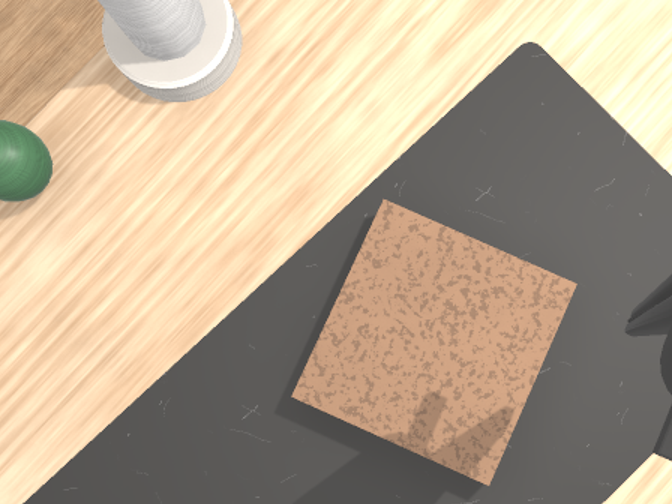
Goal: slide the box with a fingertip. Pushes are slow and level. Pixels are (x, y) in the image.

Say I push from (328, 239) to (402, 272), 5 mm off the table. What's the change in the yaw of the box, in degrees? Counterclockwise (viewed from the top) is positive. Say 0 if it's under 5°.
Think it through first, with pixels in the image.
In the image, it goes mostly right.
The center of mass is at (435, 342).
The push's line passes above the center of mass.
Pushing right, above the center of mass, turns it clockwise.
Answer: -9
